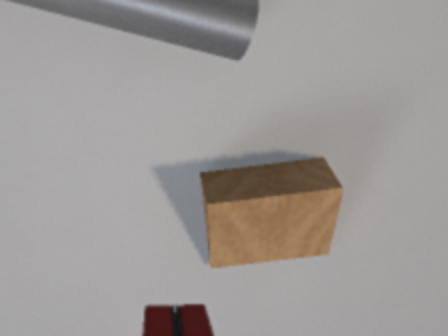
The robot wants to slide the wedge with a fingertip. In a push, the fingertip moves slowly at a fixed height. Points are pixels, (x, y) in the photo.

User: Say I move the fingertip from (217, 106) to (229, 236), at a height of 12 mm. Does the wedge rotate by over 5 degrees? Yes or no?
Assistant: Yes
